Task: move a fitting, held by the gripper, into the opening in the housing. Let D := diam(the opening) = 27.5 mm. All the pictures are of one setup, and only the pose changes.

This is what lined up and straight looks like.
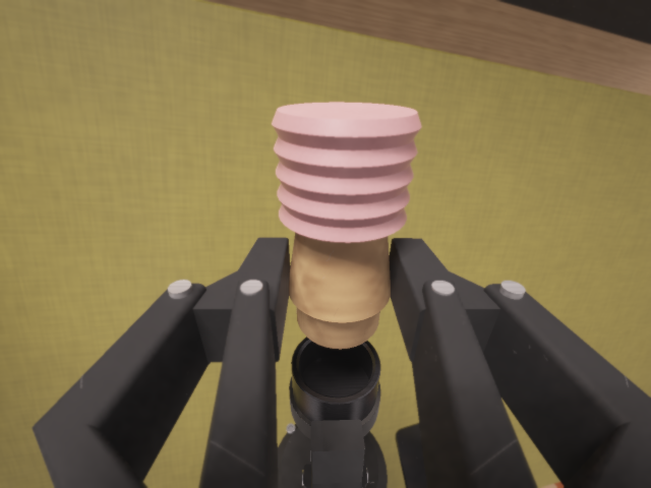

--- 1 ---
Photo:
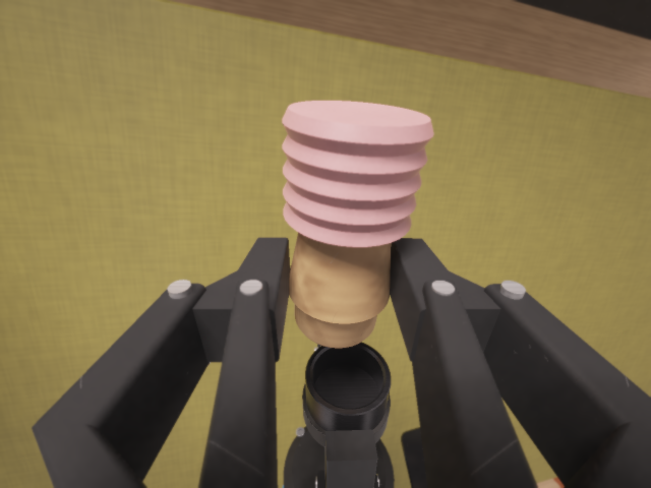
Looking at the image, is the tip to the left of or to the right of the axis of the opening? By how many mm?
6 mm left

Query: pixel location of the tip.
(334, 316)
